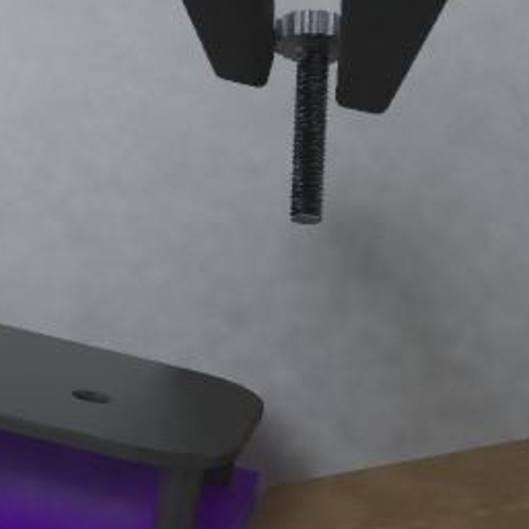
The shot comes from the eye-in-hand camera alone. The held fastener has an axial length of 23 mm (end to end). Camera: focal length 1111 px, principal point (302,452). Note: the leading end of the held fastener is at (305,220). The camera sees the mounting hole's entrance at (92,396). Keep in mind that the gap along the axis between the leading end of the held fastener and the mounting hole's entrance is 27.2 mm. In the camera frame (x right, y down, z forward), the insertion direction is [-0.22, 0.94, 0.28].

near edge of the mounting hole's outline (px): (90,400)
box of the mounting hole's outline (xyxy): [75, 391, 109, 402]
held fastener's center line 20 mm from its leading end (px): (313,54)
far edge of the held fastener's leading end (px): (304,224)
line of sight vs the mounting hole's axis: 74°
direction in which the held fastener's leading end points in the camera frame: [-0.04, 1.00, -0.03]
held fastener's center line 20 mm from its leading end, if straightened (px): (344,45)
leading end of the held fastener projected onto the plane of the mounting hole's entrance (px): (258,436)
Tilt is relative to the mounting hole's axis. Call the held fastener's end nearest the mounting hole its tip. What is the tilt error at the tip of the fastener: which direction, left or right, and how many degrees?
Right, 8°
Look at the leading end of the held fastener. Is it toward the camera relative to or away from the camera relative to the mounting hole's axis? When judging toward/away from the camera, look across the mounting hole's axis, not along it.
toward
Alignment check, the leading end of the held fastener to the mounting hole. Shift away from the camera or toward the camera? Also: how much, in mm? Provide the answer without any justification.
away, 3.4 mm
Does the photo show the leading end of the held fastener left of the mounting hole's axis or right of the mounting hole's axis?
right
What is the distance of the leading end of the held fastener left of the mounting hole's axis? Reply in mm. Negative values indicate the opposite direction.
-21.3
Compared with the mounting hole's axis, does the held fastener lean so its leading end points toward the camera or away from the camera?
toward
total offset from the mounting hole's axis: 21.6 mm
